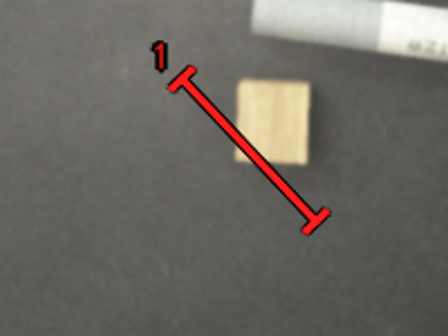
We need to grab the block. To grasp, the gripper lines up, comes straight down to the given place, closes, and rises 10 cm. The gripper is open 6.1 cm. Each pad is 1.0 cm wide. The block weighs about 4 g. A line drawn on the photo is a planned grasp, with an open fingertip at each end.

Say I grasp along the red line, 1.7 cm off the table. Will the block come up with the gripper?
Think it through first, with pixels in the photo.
Open fingertips: [182, 78] and [315, 221]
Way in: clear.
Between the pads: nothing. They close 0.4 cm short of it.
Answer: No.
